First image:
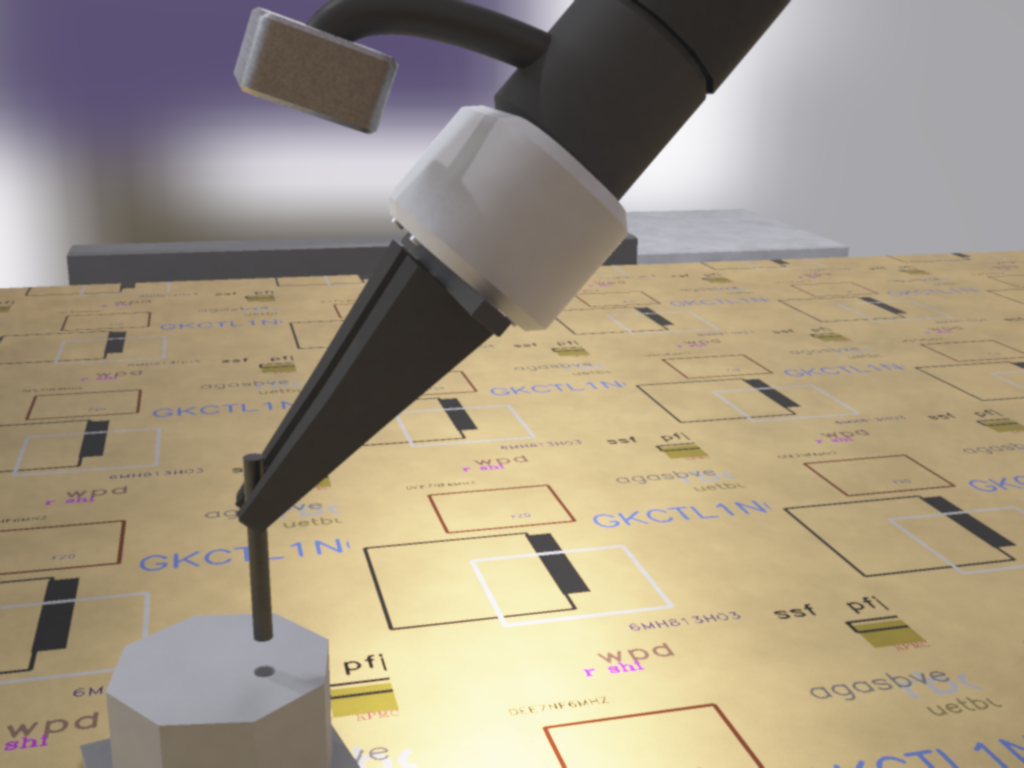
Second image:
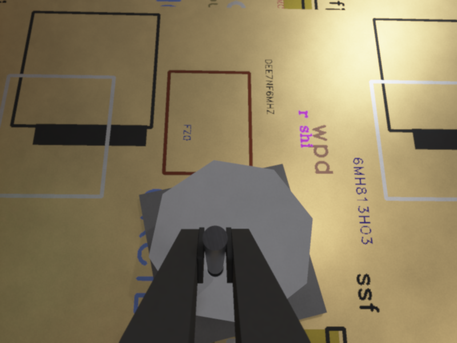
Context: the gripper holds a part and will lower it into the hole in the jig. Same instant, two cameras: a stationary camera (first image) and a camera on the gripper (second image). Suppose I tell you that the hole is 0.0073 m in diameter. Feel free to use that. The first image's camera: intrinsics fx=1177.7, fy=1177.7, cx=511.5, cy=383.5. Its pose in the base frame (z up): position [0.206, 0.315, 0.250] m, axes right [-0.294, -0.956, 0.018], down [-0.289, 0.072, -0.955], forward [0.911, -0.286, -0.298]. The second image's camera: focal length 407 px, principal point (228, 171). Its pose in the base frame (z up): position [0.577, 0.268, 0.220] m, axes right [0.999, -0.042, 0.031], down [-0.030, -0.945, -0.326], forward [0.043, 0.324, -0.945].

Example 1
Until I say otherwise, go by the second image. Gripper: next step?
It's lined up and straight, so push it straight in.
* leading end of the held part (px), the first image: (263, 637)
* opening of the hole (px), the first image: (264, 671)
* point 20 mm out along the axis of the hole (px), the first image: (262, 620)
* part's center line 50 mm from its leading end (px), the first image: (255, 504)
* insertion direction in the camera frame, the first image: [-0.02, 0.95, 0.30]
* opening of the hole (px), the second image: (215, 268)
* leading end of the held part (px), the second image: (215, 265)
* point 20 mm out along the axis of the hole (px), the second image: (215, 263)
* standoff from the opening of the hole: 13.4 mm
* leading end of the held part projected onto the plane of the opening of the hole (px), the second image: (215, 268)
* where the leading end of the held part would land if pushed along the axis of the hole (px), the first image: (265, 671)
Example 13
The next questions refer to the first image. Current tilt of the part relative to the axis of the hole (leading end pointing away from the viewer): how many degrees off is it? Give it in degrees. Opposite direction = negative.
0
